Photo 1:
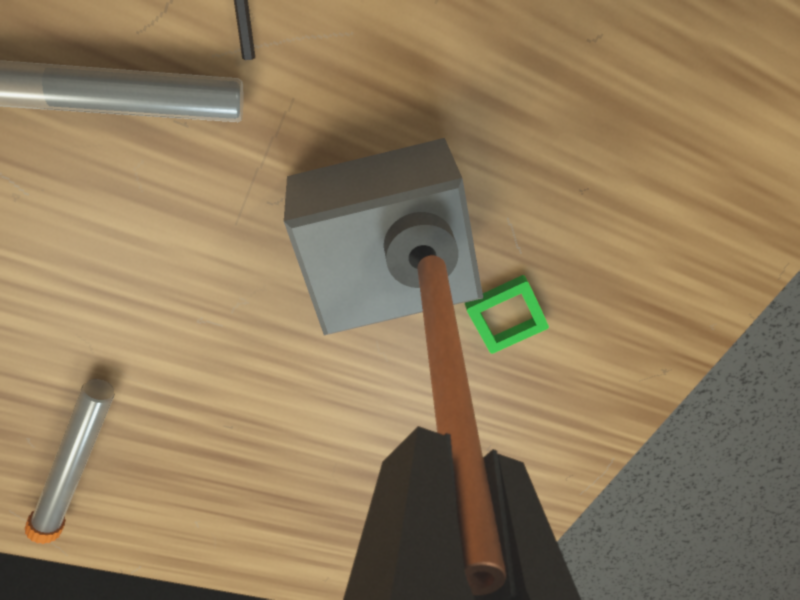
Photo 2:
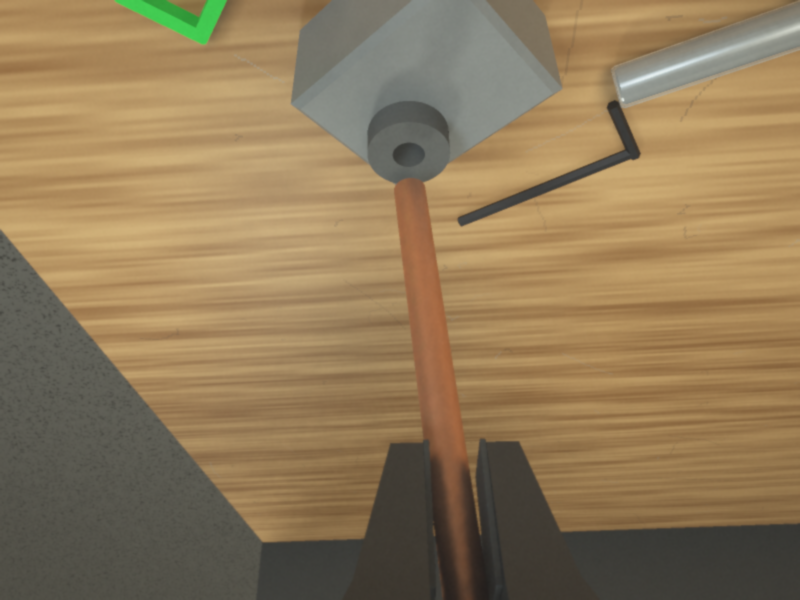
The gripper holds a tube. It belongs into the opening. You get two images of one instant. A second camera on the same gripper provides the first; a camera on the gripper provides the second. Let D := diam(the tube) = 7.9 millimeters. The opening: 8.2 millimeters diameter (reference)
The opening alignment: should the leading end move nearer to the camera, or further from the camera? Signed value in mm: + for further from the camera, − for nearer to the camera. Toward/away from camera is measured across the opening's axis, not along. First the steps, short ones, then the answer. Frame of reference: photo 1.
Photo 1: leading end at (431, 268), opening at (422, 257)
Photo 2: leading end at (409, 189), opening at (408, 155)
Let g be the gap along the axis, d the offset away from photo 1's camera, and s the offset to the right in photo 1
s ≈ 1.7 mm
In photo 1 it looks 3.5 mm out along the axis: 0.52 g + 0.85 d - 0.01 s = 3.5
In photo 2 it looks 8.4 mm out along the axis: 0.68 g - 0.54 d + 0.5 s = 8.4
Solving: g = 9.7 mm, d = -1.8 mm
=> +1.8
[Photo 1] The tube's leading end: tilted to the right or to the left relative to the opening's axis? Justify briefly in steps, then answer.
Leading end at (431, 268)
50 mm back along its center line: (449, 382)
If it were straight, that would be at (465, 389)
The difference has a component of 13.5 px to the left
At about 4.68 px/mm, that's 13.5 / 4.68 = 2.9 mm
Its rear end leans asin(2.9 / 50) = 3° that way, so its leading end points to the right
=> right
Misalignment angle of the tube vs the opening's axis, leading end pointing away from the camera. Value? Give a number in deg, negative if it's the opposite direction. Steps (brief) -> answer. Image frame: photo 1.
If it were straight, the tube would be seen about 33° from end-on
It's seen about 30° from end-on
Its rear end leans 33 - 30 = 3° nearer to the camera, so its leading end points further from the camera
=> +3
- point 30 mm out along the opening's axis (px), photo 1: (438, 317)
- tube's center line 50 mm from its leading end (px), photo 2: (433, 363)
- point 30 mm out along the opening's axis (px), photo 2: (411, 245)
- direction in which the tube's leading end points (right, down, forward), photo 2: [-0.09, -0.81, 0.58]
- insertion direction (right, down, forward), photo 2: [-0.01, -0.81, 0.58]
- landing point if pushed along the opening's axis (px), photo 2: (408, 162)
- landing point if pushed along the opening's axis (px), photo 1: (426, 250)
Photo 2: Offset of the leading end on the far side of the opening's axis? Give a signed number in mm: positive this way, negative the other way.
+2.5
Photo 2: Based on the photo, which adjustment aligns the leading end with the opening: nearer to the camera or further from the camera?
nearer
